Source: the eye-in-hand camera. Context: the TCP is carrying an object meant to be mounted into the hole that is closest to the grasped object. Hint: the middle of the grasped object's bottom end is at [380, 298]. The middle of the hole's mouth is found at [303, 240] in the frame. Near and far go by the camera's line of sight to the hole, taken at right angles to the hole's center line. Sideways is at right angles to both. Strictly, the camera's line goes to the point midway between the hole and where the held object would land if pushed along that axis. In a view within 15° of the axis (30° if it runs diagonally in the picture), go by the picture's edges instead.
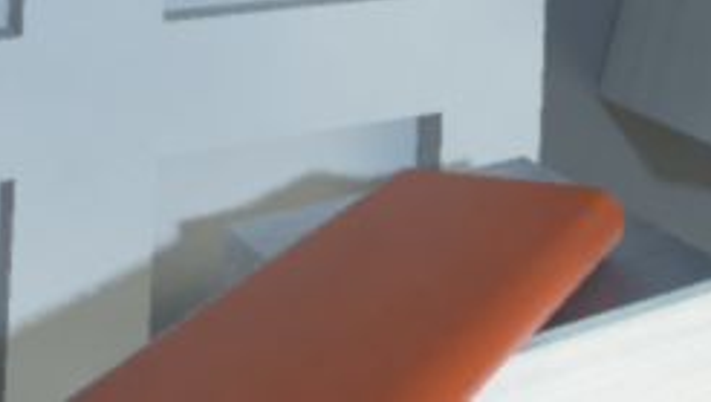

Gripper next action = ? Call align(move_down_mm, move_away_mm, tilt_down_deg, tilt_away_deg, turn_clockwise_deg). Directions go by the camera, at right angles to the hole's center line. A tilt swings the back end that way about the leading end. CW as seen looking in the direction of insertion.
align(0.0, -0.1, 0, 0, 2)
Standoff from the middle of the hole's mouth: 16 mm
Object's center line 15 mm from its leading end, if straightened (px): [463, 362]
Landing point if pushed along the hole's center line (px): [304, 240]
